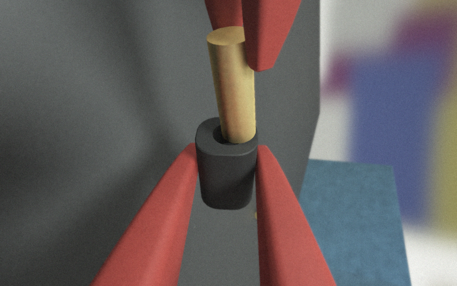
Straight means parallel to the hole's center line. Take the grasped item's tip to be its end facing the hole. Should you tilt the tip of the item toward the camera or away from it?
toward

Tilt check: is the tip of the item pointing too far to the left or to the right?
right

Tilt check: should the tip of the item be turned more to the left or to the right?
left

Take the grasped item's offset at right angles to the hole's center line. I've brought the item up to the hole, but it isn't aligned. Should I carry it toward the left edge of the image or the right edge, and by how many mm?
The left edge, 3 mm

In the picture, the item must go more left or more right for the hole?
More left

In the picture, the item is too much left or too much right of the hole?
Too much right
